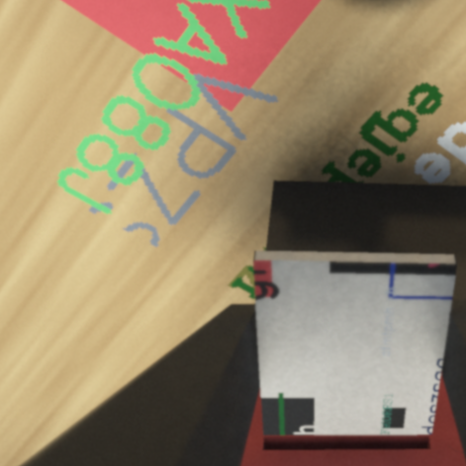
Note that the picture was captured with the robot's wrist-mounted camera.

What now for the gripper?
It's lined up and straight, so push it straight in.
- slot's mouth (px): (347, 442)
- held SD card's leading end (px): (348, 429)
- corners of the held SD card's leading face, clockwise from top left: (264, 424), (430, 423), (431, 435), (263, 436)
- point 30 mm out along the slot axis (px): (354, 289)
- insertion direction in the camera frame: [-0.08, 0.77, 0.63]
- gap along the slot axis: 3 mm
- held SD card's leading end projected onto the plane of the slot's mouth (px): (347, 443)
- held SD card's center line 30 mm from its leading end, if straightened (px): (355, 270)
